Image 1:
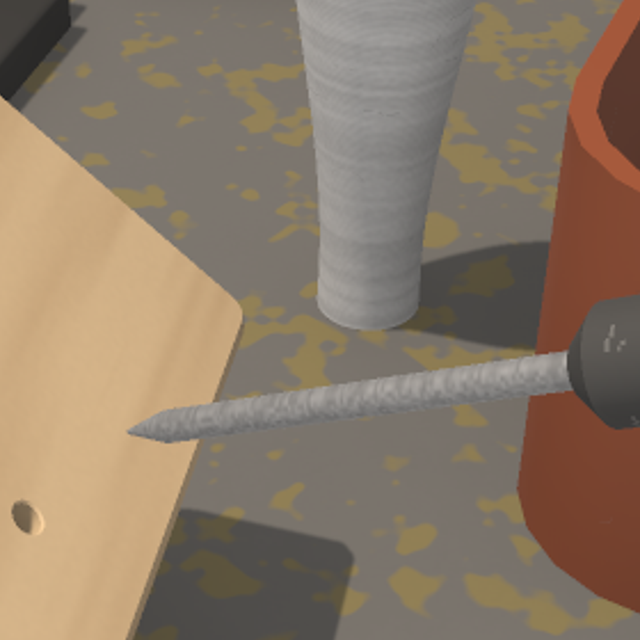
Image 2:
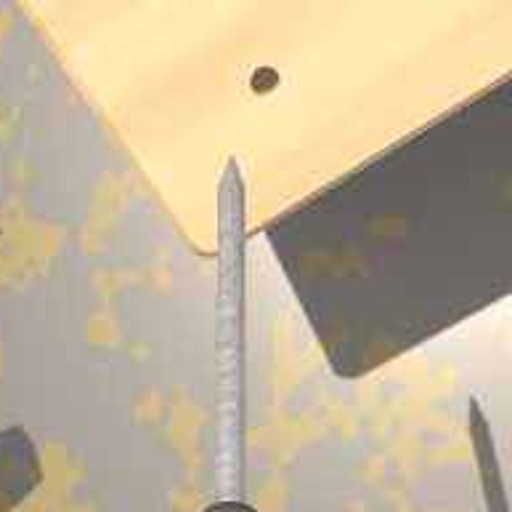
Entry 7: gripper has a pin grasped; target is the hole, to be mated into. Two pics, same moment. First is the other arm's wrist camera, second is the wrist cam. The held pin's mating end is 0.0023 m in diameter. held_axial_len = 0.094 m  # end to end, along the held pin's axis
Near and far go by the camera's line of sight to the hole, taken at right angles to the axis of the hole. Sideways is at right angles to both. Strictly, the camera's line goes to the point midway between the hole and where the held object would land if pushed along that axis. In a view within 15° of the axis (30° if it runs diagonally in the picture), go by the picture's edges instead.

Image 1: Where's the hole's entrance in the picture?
(28, 517)
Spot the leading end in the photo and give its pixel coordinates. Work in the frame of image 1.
(128, 431)
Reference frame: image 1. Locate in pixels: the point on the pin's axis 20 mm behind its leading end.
(368, 398)
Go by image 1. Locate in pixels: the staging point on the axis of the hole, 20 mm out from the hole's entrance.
(194, 387)
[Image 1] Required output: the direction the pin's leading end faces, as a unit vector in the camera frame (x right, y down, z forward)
[-0.75, 0.09, 0.65]
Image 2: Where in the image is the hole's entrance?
(265, 83)
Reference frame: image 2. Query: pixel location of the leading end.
(231, 156)
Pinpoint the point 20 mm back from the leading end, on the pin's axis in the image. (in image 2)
(230, 351)
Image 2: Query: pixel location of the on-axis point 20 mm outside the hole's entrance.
(271, 175)
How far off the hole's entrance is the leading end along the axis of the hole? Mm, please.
15.5 mm
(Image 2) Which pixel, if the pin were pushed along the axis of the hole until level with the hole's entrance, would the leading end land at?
(230, 86)
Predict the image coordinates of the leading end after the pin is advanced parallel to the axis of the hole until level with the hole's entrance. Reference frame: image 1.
(1, 531)
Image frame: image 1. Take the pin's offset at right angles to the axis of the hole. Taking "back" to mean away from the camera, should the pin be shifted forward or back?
back
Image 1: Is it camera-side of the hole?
Yes.
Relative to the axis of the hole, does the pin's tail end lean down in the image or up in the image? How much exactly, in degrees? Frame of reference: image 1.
22.4° down
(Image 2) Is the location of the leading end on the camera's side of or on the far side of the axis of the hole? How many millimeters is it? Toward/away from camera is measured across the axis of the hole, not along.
0.1 mm to the far side
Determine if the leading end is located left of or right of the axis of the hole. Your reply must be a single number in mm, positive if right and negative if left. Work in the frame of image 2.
-3.3
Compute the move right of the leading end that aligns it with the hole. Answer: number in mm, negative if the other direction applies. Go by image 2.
3.3
